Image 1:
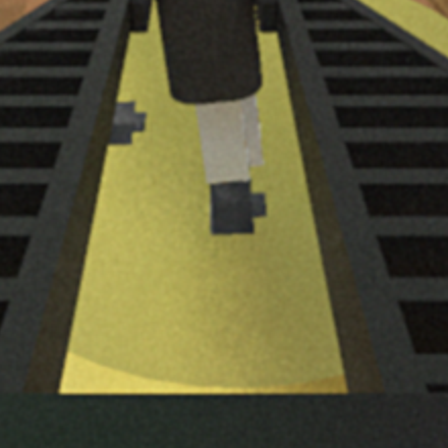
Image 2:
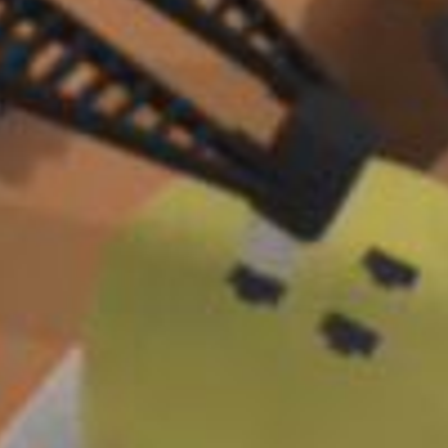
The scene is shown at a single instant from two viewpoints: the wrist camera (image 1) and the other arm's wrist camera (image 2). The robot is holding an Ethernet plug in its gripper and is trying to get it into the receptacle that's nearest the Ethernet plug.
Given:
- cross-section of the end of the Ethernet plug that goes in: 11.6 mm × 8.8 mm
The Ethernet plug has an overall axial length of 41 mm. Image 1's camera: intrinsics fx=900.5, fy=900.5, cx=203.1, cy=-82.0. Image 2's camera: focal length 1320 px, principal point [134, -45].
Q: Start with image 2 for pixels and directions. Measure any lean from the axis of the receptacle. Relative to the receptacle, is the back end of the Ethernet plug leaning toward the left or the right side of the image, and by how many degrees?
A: Toward the right side, 11 degrees
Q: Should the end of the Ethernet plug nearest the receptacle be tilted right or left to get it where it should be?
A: right
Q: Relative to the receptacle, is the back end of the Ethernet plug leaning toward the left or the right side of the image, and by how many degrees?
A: Toward the right side, 11 degrees
